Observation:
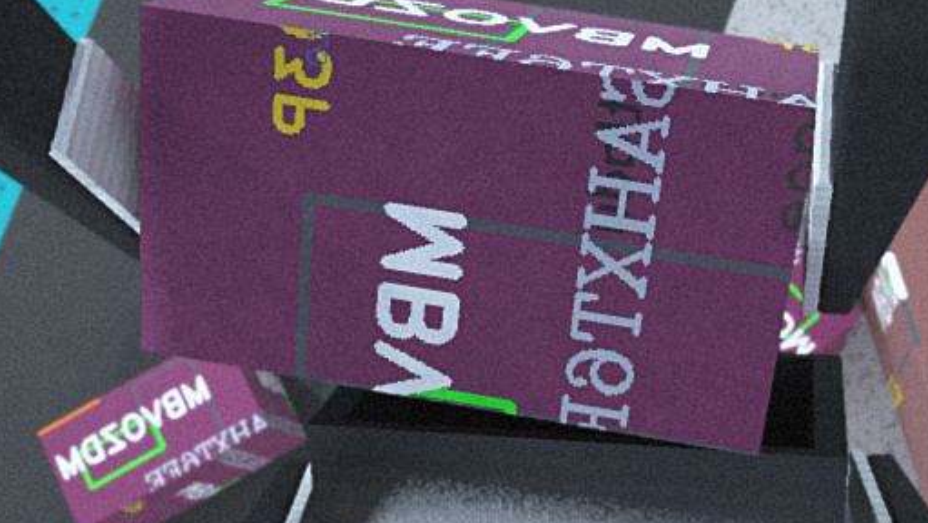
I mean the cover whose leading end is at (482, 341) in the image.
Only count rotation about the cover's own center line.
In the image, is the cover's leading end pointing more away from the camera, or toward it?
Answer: away
